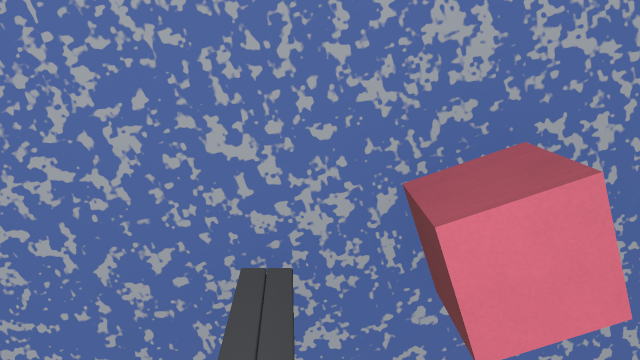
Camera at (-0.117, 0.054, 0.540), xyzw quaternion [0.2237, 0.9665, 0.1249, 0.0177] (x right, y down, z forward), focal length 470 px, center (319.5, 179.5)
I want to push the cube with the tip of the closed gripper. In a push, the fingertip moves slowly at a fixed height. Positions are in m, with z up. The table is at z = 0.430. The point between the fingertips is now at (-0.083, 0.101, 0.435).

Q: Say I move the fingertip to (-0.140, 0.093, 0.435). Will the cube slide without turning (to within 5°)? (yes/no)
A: no

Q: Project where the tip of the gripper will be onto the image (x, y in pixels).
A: (473, 169)
